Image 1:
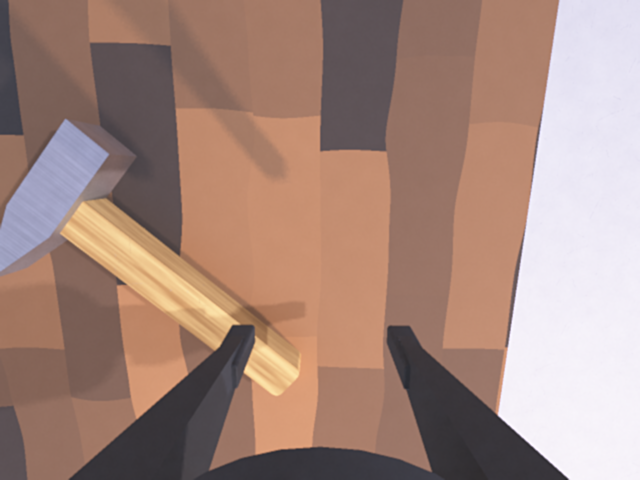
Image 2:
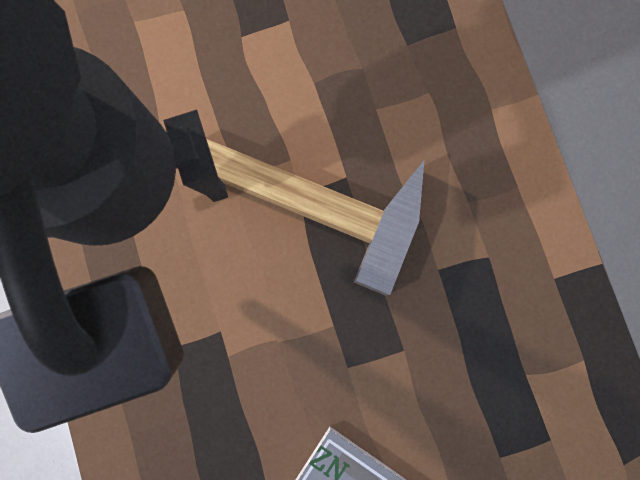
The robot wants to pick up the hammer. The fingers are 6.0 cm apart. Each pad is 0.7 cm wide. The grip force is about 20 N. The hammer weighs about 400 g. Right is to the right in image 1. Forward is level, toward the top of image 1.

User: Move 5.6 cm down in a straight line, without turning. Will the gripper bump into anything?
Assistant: Yes.
